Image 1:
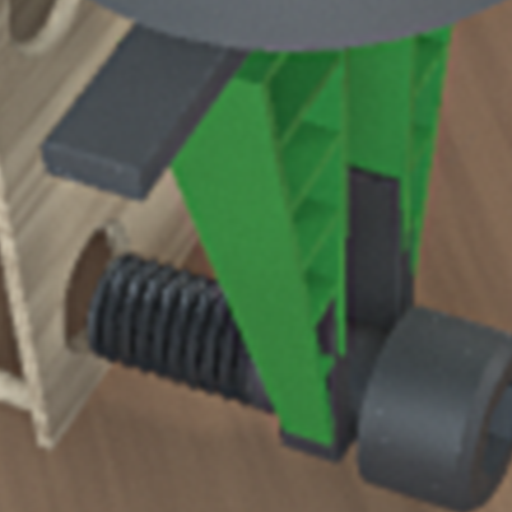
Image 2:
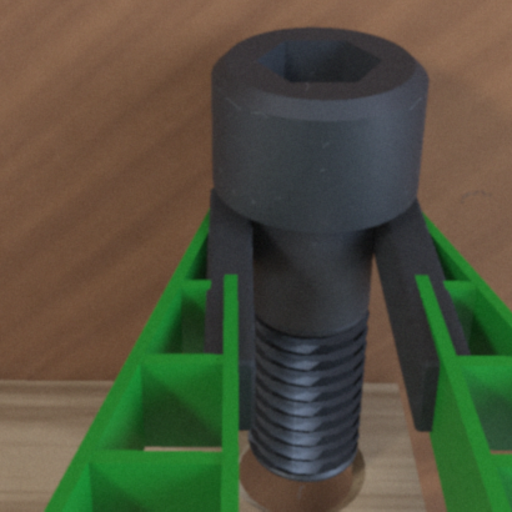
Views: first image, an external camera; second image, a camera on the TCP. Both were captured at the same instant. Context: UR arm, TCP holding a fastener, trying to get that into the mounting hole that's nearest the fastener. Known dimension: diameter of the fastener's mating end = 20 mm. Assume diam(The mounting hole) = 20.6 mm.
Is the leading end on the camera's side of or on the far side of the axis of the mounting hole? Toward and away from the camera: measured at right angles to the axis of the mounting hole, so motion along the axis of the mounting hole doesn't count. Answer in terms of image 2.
far side
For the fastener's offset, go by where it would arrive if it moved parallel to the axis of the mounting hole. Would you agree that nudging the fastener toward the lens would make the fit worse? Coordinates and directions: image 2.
No
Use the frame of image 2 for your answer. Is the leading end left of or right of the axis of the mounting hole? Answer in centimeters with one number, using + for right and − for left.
0.11
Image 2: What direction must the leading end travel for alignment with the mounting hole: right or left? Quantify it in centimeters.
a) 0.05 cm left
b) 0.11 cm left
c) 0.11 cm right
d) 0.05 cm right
b
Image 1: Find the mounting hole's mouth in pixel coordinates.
(96, 286)
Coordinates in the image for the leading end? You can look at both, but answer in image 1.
(111, 303)
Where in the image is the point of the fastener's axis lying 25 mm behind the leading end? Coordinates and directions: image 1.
(239, 344)
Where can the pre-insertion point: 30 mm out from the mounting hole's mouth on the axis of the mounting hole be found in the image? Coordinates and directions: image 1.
(250, 335)
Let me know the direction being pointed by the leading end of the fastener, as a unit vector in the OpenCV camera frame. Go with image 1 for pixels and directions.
[-0.89, -0.26, 0.39]
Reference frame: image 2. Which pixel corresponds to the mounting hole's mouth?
(295, 463)
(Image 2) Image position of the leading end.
(302, 442)
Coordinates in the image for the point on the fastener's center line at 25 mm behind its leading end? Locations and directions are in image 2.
(307, 329)
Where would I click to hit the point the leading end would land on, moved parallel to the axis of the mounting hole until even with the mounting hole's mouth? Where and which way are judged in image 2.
(302, 456)
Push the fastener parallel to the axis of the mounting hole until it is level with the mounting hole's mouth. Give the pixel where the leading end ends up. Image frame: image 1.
(94, 298)
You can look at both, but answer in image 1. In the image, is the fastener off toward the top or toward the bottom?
Bottom
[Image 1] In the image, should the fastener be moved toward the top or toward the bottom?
Top
